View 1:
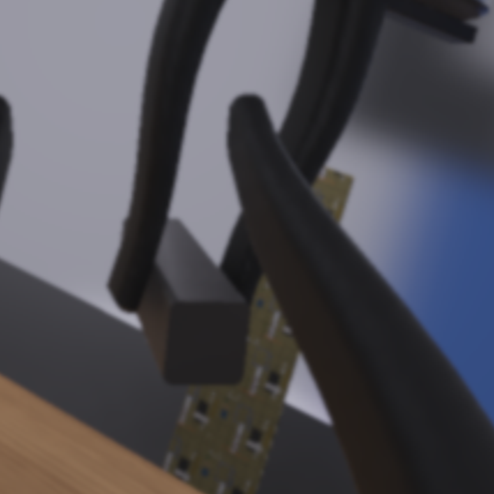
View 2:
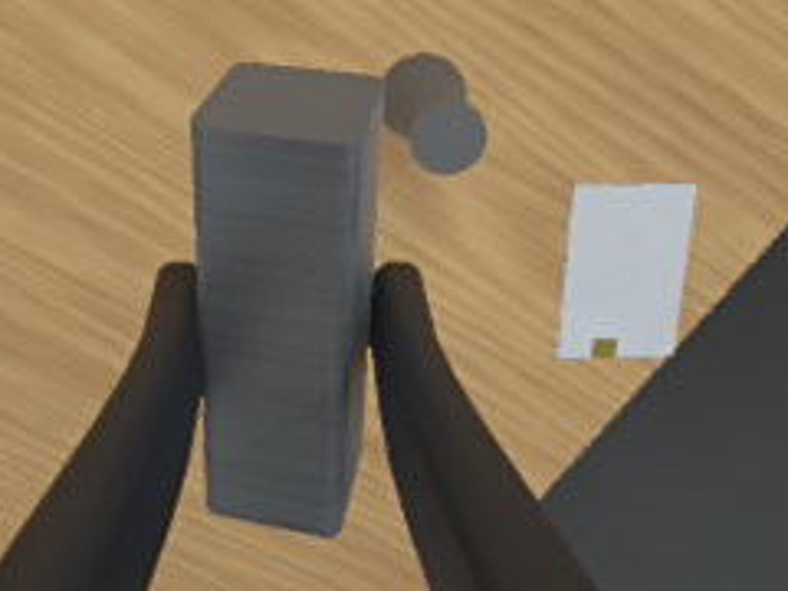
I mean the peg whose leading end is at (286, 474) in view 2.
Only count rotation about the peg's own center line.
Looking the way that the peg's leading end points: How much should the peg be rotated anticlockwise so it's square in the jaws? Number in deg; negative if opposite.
14
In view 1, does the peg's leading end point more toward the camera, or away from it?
Toward
